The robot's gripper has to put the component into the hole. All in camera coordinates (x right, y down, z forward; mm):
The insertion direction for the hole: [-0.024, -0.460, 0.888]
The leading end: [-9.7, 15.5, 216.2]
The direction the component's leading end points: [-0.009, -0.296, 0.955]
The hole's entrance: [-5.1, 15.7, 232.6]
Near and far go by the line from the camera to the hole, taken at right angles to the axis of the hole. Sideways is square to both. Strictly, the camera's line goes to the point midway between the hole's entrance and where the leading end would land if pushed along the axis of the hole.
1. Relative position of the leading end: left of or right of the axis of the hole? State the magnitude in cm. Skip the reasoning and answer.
left, 0.51 cm
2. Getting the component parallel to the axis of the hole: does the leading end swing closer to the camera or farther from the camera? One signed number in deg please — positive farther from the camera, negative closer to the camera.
-10
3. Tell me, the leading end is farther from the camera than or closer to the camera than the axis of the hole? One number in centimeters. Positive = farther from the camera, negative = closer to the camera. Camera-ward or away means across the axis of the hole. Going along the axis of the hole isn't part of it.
-0.76
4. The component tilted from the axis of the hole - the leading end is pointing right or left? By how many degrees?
right, 1°
